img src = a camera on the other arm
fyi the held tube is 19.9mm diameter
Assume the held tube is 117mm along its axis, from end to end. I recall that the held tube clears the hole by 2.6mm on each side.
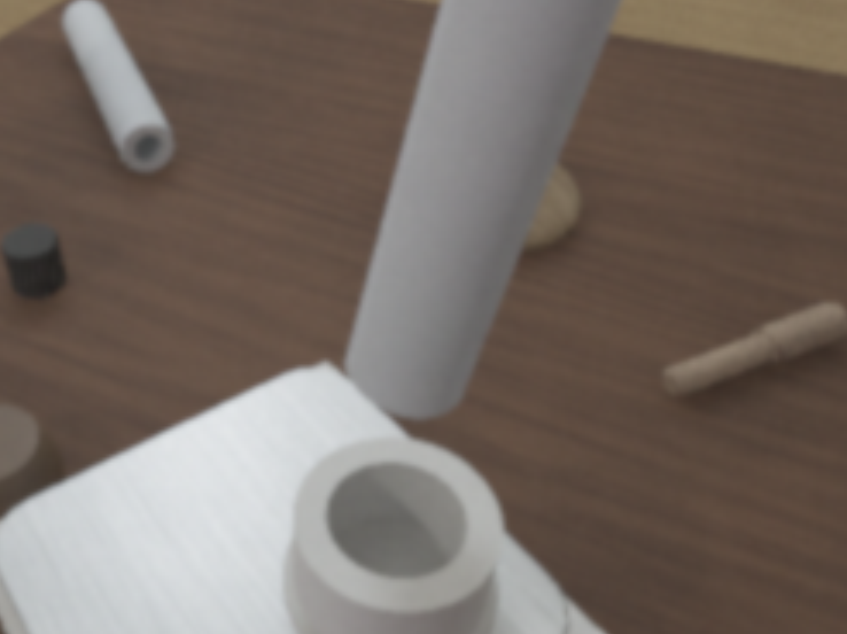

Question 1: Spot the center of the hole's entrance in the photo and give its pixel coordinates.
(396, 517)

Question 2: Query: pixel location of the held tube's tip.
(404, 373)

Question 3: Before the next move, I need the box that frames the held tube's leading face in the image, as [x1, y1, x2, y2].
[346, 332, 463, 418]

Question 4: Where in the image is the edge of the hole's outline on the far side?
(401, 462)

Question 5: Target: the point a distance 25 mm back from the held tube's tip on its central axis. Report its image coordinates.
(444, 255)

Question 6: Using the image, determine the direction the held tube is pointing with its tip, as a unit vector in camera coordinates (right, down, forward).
[-0.11, 0.74, 0.66]

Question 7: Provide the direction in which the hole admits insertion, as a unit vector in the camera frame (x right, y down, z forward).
[0.05, 0.75, 0.66]

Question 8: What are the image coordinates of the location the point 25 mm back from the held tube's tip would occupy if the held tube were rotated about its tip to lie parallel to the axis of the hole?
(417, 254)

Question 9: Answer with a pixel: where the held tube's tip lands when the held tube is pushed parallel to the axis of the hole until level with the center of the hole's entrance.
(394, 473)

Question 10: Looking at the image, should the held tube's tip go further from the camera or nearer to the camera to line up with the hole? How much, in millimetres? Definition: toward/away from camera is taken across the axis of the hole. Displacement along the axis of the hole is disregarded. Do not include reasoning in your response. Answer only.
10 mm nearer

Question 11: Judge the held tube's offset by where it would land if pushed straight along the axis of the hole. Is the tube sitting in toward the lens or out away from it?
out

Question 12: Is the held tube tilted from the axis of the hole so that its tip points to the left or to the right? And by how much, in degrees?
9° left
